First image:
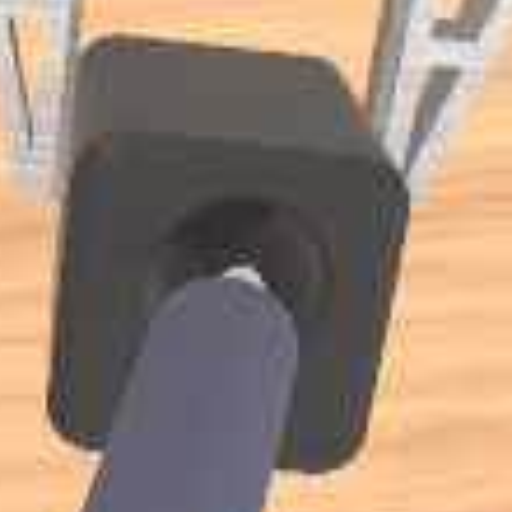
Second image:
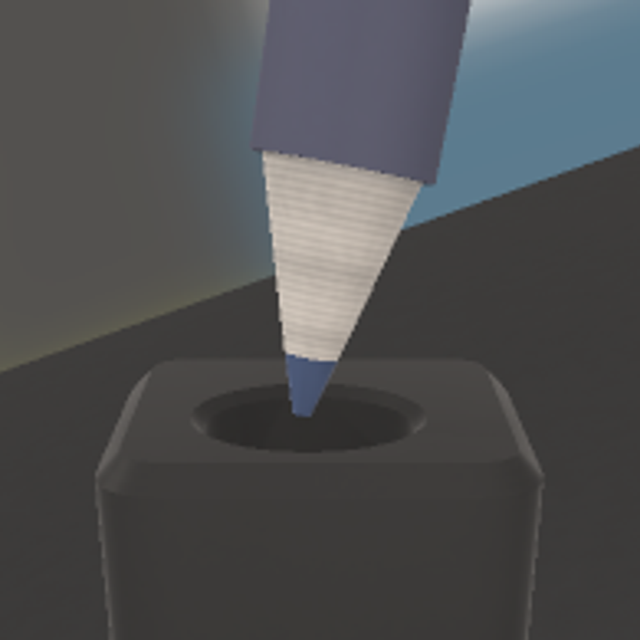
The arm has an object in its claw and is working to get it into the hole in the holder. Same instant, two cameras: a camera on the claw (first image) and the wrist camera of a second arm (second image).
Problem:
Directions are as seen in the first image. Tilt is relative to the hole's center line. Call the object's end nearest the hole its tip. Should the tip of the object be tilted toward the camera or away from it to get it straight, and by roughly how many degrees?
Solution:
Away from the camera, 4°
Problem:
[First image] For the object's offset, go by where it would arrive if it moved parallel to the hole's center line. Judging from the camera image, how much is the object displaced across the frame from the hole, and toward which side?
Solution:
1.3 mm toward the right
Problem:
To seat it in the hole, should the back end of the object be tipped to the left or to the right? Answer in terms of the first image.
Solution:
right
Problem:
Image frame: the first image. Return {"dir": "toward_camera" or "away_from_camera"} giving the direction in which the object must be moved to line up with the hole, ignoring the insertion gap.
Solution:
{"dir": "away_from_camera"}
